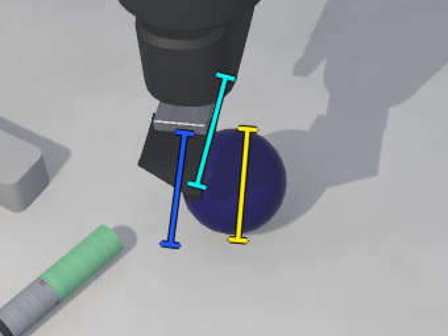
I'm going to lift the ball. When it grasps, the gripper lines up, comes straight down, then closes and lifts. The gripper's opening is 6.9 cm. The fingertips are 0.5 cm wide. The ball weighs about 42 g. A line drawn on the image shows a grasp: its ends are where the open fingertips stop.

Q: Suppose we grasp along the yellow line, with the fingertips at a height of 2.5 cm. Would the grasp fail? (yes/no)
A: no
